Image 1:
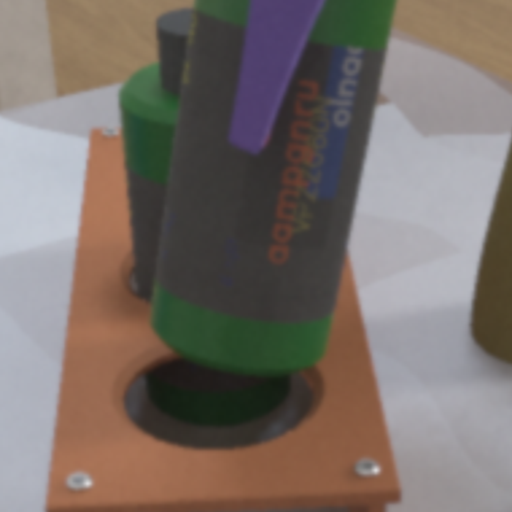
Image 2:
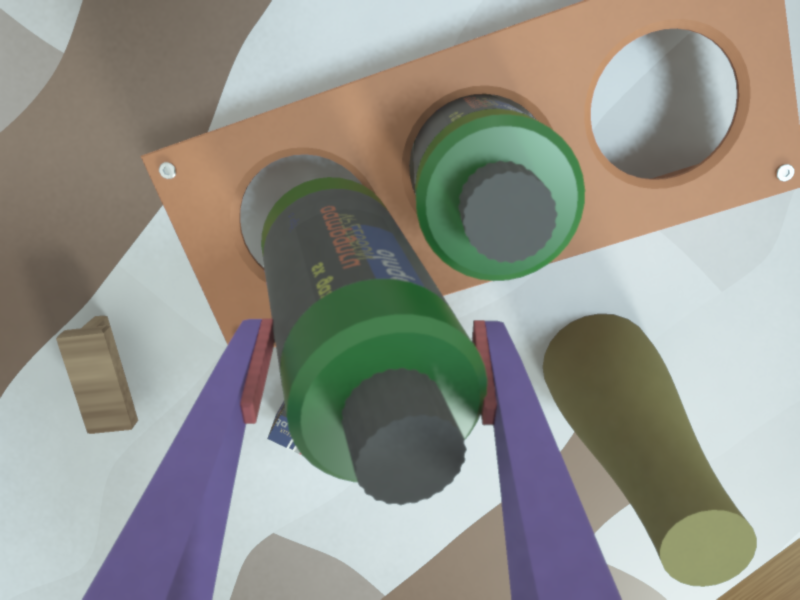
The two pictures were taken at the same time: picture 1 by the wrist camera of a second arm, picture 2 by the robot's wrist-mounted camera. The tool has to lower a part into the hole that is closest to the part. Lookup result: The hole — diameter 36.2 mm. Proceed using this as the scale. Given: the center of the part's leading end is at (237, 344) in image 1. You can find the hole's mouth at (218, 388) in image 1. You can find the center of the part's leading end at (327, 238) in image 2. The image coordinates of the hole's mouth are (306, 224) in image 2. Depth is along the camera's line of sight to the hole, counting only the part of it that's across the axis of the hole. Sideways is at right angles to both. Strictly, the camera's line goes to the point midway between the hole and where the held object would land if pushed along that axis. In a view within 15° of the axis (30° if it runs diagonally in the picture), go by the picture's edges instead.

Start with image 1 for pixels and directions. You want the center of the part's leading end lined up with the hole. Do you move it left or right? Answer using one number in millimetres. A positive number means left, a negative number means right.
4

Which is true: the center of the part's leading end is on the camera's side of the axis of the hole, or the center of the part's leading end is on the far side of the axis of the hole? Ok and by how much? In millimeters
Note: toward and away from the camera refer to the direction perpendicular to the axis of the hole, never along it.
Far side, 5 mm

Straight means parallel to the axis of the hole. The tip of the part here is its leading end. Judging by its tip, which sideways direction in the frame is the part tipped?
Left

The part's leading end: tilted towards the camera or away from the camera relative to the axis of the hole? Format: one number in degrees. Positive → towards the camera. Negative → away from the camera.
11.6

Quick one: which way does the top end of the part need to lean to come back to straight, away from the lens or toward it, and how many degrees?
Toward the lens, 11.6°
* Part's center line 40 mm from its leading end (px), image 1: (273, 133)
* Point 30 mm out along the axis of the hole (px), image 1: (211, 244)
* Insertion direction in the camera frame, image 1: [-0.02, 0.78, 0.63]
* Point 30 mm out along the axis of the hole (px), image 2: (287, 258)
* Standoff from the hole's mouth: 6 mm
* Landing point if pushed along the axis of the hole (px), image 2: (330, 232)
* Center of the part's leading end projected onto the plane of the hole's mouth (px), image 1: (238, 372)
